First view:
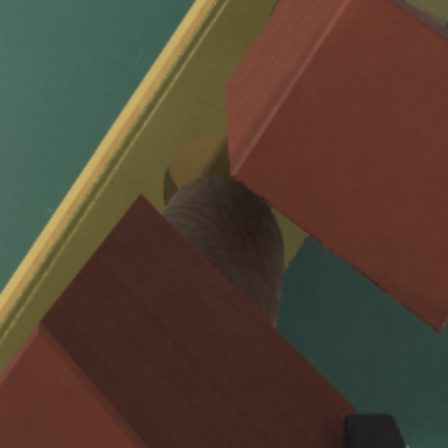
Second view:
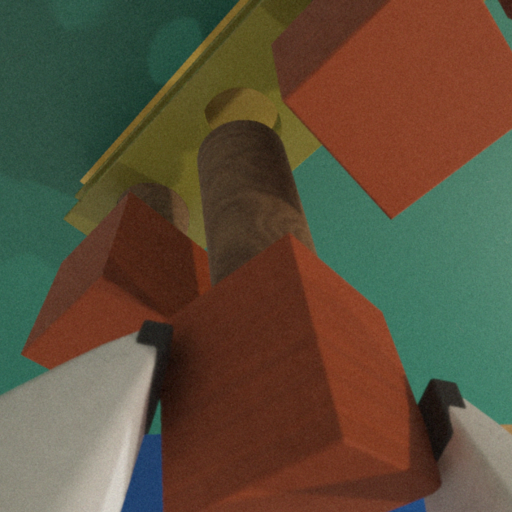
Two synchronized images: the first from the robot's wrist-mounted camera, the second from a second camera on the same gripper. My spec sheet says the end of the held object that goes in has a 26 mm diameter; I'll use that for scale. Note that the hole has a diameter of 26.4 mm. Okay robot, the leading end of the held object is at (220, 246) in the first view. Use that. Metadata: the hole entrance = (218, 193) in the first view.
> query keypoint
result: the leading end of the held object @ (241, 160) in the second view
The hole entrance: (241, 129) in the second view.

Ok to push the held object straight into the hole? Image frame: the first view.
Not yet. Tilt the held object's tail end 8° right and 9° away from the camera, pivoting on its tip. Then guide it straight in.
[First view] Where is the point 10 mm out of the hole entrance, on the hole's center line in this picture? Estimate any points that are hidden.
(219, 213)
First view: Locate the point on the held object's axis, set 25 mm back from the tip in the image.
(201, 296)
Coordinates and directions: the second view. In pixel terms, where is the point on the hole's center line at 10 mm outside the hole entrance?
(241, 141)
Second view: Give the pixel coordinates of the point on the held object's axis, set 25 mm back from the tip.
(253, 216)
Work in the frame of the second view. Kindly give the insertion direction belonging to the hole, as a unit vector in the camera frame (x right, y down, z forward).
[-0.06, -0.65, 0.76]
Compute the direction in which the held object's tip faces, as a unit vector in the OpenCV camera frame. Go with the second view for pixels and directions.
[-0.16, -0.76, 0.62]
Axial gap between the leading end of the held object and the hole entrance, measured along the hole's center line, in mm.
24.0 mm
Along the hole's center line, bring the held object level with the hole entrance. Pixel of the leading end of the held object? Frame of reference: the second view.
(241, 129)
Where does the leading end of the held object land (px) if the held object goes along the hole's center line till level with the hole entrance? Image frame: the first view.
(218, 192)
